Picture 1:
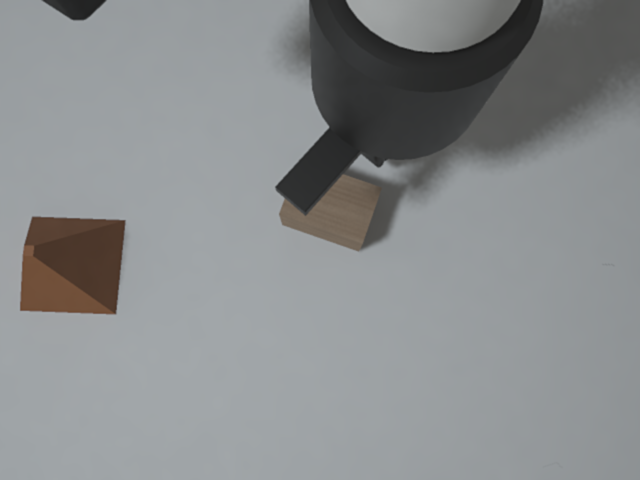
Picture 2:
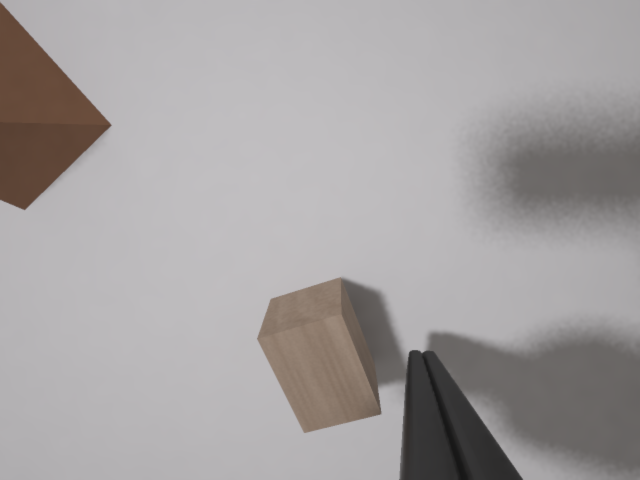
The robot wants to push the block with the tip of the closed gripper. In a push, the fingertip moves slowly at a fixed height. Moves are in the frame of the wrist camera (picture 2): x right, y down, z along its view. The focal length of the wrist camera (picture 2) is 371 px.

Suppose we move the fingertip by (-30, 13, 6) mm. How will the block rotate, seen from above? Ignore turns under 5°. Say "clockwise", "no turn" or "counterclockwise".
clockwise

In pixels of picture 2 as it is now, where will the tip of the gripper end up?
(327, 395)

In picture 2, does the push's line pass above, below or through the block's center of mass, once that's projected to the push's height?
Below it
